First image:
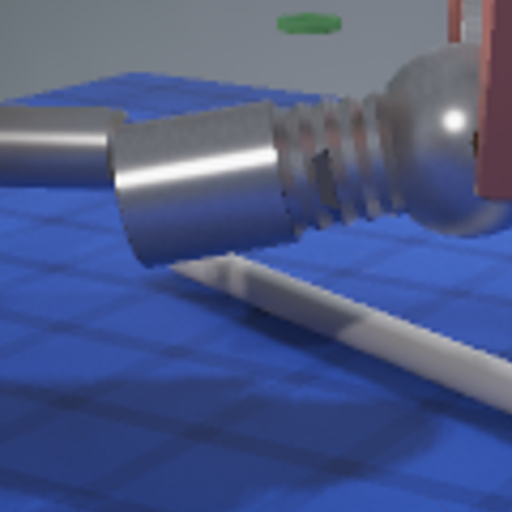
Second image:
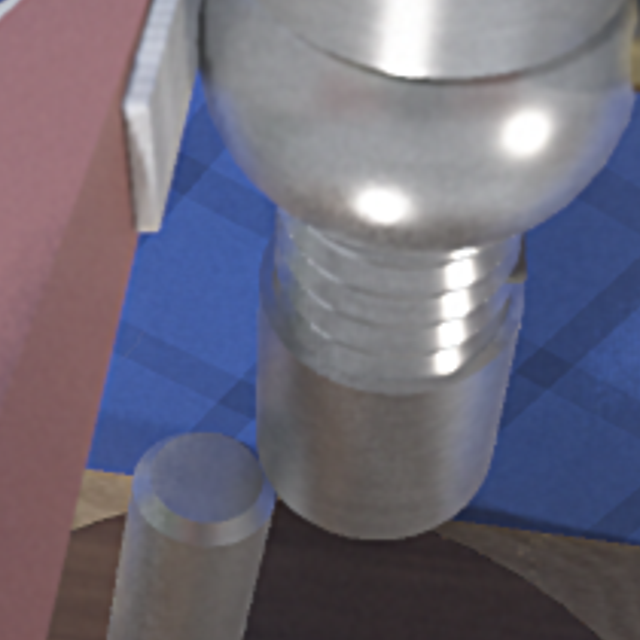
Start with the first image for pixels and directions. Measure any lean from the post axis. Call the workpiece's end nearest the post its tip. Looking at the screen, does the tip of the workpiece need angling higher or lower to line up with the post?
Higher
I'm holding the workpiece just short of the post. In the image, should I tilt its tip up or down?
Up
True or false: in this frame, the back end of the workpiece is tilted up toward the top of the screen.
True
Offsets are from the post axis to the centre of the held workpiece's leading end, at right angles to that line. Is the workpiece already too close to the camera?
Yes
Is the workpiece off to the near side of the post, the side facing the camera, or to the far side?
near
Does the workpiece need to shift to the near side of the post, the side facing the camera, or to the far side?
far
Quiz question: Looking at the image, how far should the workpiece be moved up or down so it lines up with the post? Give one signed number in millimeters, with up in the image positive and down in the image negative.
+7.8 mm
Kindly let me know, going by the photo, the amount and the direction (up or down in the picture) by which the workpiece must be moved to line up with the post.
Up, 7.8 mm
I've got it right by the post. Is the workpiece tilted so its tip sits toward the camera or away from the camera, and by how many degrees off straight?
Tip toward the camera, 4°
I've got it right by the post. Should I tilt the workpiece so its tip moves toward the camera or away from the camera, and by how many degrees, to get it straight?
Tip away from the camera, 4°
